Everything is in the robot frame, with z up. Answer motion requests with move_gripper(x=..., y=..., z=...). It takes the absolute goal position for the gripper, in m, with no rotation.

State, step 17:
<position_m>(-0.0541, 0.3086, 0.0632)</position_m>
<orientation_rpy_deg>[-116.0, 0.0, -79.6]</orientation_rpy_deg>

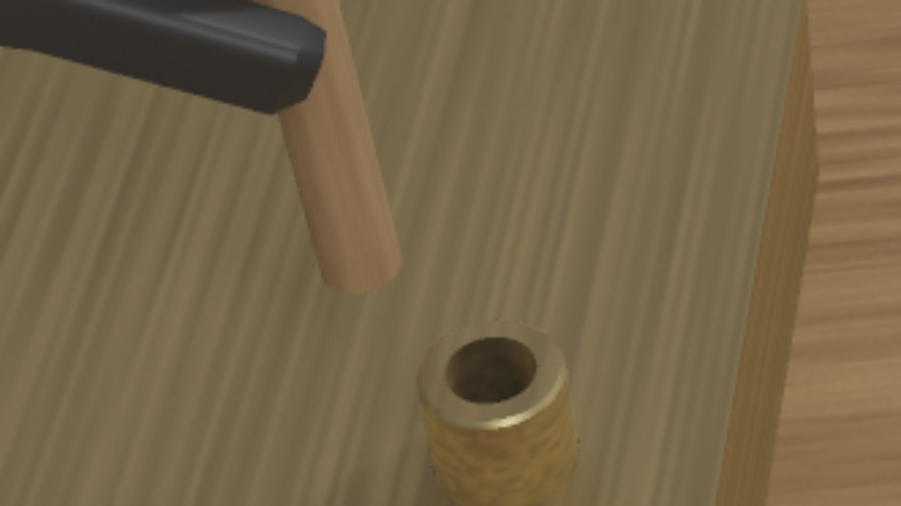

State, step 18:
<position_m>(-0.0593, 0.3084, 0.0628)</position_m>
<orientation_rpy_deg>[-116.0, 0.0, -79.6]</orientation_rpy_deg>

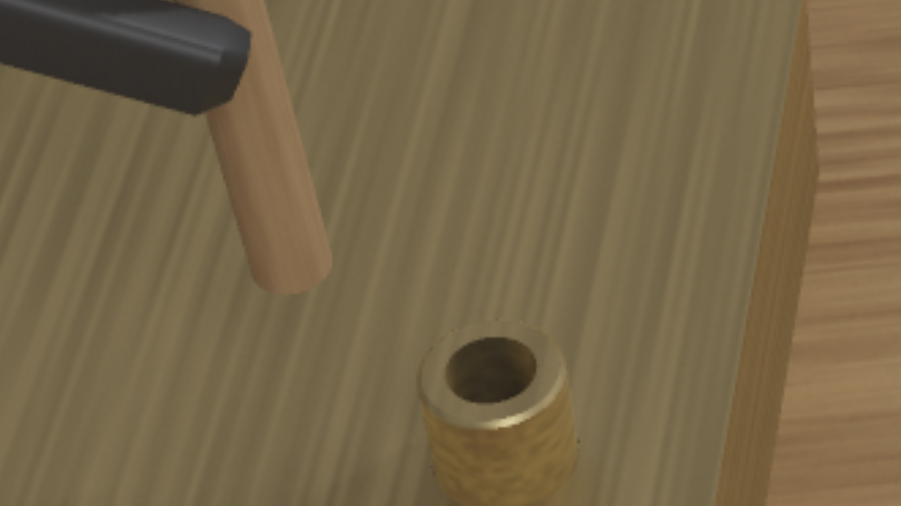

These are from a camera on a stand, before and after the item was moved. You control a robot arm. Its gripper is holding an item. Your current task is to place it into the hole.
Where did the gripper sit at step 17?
(-0.0541, 0.3086, 0.0632)
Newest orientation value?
[-116.0, 0.0, -79.6]
